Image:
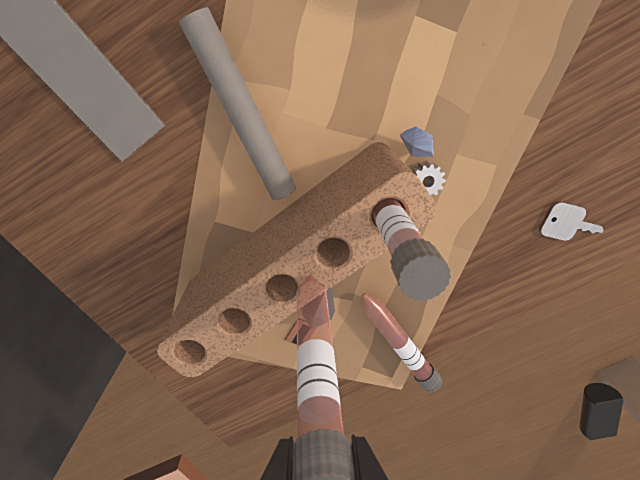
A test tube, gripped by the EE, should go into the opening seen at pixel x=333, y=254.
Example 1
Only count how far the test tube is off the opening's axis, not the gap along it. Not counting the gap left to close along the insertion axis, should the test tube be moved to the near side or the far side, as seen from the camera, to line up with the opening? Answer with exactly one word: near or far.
near
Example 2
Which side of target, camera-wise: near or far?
Far.
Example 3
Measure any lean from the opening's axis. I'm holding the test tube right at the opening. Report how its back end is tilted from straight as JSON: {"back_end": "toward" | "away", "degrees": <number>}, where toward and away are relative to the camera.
{"back_end": "away", "degrees": 4}
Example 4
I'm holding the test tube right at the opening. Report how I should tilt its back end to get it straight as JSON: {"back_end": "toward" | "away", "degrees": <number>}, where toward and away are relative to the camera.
{"back_end": "toward", "degrees": 4}
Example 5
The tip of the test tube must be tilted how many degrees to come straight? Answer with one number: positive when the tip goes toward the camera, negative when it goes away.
-4°
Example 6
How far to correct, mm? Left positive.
-13.4 mm
